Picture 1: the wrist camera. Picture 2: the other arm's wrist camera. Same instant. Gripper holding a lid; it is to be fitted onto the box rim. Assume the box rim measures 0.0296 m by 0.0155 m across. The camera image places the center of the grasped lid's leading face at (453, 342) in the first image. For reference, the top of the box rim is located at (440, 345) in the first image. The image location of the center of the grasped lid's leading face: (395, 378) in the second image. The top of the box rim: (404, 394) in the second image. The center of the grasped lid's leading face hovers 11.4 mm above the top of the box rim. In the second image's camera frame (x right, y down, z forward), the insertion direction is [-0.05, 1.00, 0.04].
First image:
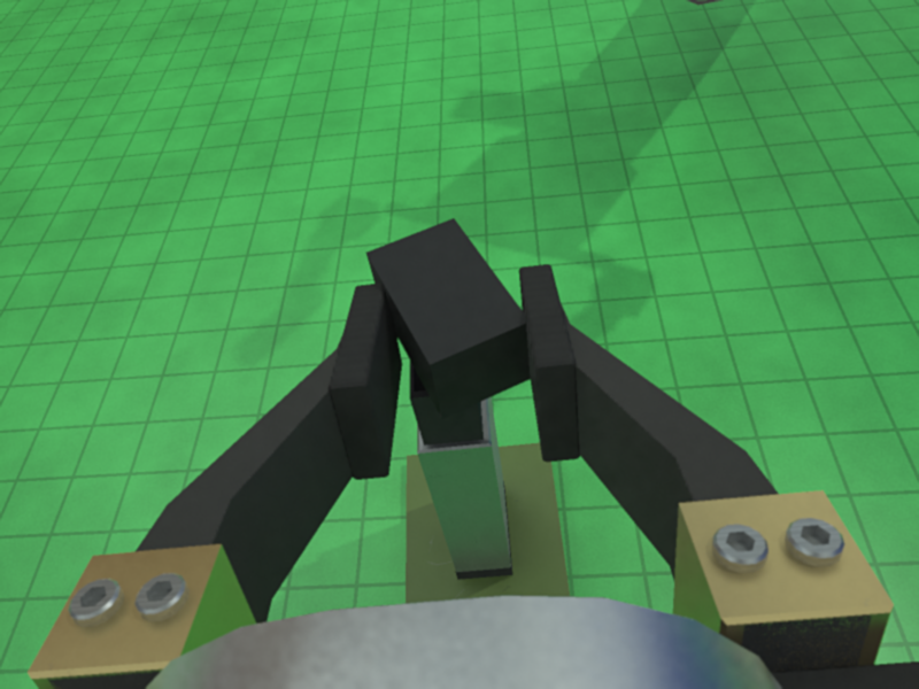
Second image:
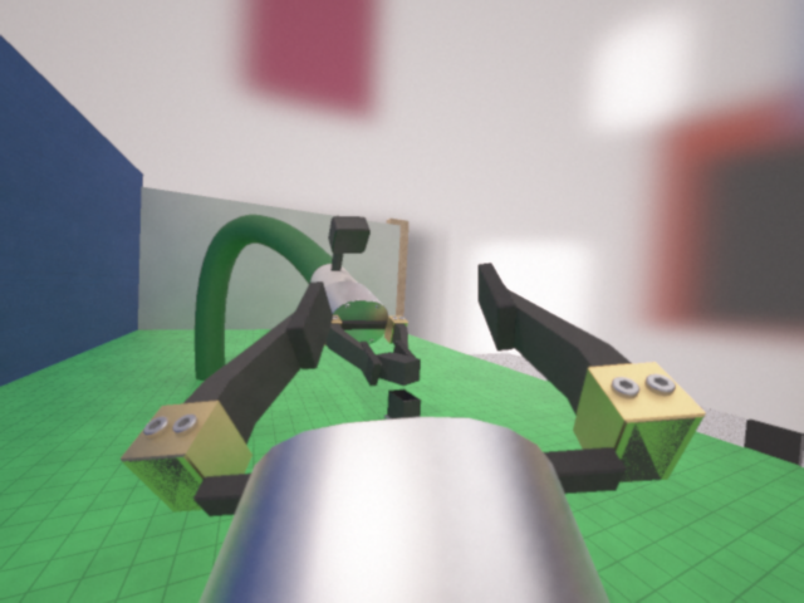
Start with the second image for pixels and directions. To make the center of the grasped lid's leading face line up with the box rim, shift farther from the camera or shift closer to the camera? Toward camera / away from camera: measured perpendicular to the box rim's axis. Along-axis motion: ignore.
Closer
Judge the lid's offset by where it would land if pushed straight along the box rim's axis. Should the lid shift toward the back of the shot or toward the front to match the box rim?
Toward the front
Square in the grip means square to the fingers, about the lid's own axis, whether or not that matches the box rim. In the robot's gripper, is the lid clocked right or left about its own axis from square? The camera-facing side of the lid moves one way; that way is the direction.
Right
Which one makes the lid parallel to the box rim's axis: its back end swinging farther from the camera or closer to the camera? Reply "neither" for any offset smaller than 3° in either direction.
neither
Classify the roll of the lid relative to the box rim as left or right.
Right
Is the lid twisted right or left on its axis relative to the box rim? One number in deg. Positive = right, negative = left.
23
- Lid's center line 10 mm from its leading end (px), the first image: (448, 313)
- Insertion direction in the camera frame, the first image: [0.12, 0.62, 0.77]
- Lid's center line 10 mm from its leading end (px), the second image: (396, 367)
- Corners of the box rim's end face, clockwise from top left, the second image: (388, 390), (404, 388), (421, 399), (404, 401)
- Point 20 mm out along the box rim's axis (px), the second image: (405, 371)
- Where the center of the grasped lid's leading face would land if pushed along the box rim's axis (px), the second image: (395, 392)
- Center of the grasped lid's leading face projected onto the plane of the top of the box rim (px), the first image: (459, 372)
